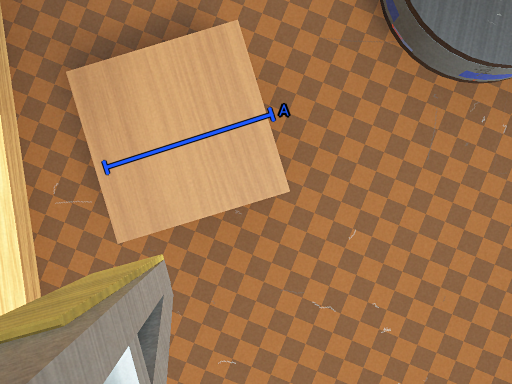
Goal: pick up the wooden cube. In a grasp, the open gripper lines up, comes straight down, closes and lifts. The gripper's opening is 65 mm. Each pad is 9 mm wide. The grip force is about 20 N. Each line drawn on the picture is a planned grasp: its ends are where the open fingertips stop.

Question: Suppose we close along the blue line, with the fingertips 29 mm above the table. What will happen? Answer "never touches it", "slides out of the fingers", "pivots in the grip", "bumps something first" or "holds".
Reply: holds

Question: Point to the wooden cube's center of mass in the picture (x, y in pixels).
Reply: (188, 140)
